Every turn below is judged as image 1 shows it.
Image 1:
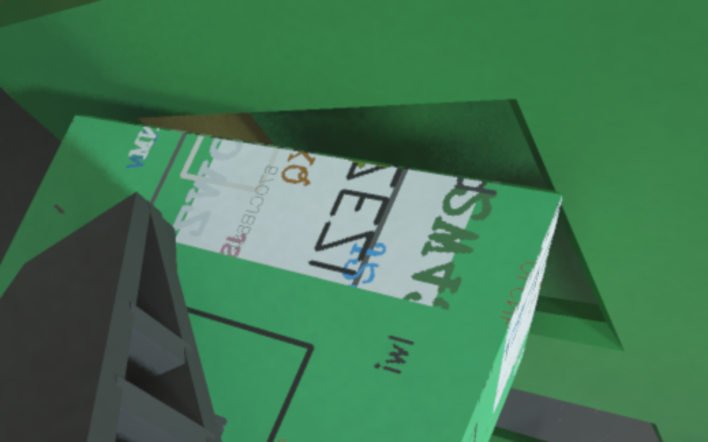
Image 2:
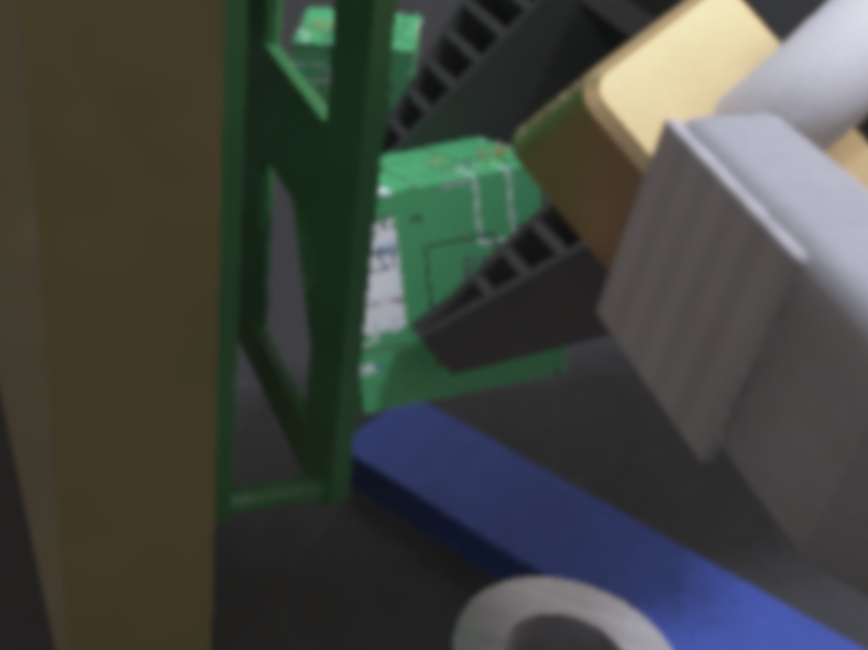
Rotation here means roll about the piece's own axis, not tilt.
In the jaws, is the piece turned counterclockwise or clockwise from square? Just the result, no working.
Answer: clockwise
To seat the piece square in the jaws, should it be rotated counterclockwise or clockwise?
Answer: counterclockwise
